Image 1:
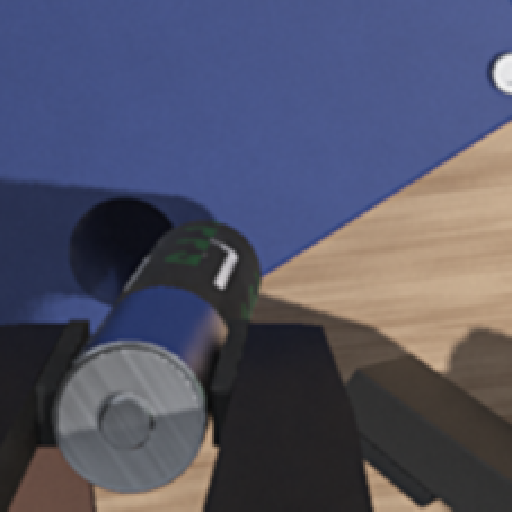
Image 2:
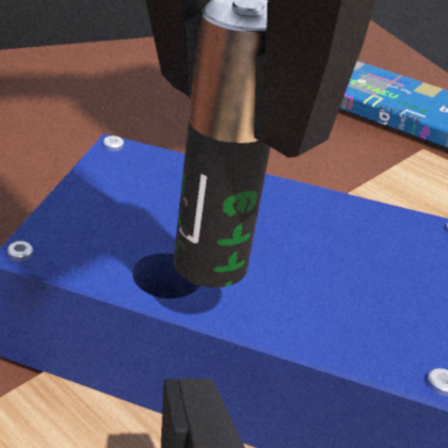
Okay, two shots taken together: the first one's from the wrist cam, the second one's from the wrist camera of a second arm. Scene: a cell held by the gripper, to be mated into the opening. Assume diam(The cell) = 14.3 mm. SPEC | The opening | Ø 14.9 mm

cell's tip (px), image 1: [204, 275]
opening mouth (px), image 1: [124, 252]
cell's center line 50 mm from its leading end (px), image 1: [128, 419]
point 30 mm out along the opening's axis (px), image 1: [73, 319]
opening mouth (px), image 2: [167, 275]
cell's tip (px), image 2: [210, 264]
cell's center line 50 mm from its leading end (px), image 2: [247, 11]
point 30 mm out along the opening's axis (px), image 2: [179, 153]
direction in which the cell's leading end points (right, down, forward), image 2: [-0.03, 0.79, 0.61]
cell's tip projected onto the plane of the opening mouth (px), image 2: [203, 308]
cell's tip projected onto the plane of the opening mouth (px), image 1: [216, 252]
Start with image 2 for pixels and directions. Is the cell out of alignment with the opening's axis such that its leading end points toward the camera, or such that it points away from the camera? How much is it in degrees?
0°
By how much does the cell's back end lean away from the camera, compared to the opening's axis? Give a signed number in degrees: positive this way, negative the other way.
0
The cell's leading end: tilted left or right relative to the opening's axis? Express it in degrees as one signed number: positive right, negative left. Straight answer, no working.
0
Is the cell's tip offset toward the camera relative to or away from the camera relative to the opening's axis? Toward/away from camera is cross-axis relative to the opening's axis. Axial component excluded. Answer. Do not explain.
toward
